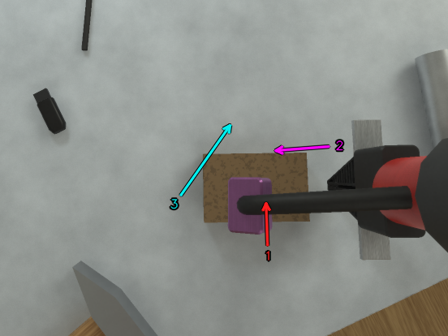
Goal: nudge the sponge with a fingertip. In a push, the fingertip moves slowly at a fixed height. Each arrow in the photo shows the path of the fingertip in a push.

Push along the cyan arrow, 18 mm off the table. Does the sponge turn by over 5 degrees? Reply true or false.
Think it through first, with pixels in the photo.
The push goes from [180, 195] to [230, 125].
In the photo, it goes mostly up.
The center of mass is at [253, 186].
The push's line passes left of the center of mass.
Pushing up, left of the center of mass, turns it clockwise.
Answer: true
